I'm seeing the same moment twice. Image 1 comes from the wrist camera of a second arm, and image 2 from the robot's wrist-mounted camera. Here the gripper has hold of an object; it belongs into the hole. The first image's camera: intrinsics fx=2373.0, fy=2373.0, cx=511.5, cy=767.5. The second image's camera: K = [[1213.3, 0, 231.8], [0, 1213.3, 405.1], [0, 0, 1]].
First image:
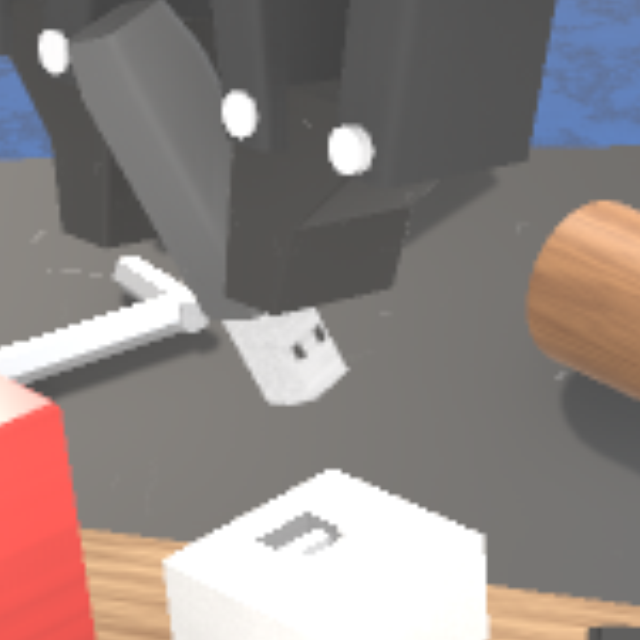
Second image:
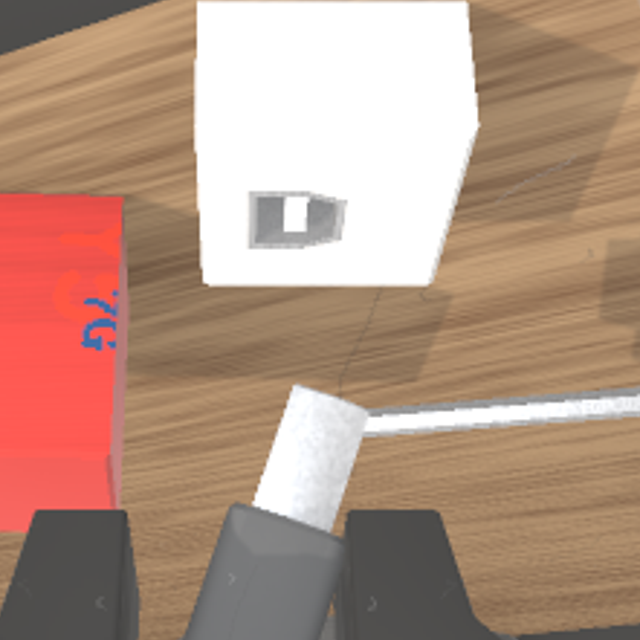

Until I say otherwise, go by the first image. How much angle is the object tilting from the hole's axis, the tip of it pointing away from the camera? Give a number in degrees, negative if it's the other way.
-5
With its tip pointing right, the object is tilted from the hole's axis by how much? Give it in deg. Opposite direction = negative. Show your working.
Tip at (312, 385)
30 mm back along its center line: (183, 149)
If it were straight, that would be at (291, 130)
The difference has a component of 109.7 px left
At about 9.48 px/mm, that's 109.7 / 9.48 = 11.6 mm
Its rear end leans asin(11.6 / 30) = 23° that way, so its tip points right
Answer: 23
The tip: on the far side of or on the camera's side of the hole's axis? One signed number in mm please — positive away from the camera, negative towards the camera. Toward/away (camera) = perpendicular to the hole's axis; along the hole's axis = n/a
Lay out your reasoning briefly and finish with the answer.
The first image: tip at (312, 385), hole at (303, 536)
The second image: tip at (331, 403), hole at (295, 220)
Let g be the gap along the axis, d the offset away from the first image's camera, and s the offset to the right in the first image
s ≈ 2.5 mm
In the first image it looks 16.8 mm out along the axis: 0.86 g + 0.51 d = 16.8
In the second image it looks 17.0 mm out along the axis: 0.84 g - 0.38 d - 0.38 s = 17.0
Solving: g = 20.6 mm, d = -1.8 mm
Answer: -1.8
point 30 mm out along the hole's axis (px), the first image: (282, 304)
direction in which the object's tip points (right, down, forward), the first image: [0.41, 0.76, 0.51]
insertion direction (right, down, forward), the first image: [0.02, 0.80, 0.60]
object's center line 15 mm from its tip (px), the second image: (280, 556)
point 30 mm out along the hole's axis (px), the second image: (301, 501)
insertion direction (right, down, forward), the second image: [0.00, -0.91, 0.41]
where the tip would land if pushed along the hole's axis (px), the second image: (325, 216)
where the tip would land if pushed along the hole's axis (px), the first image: (325, 542)
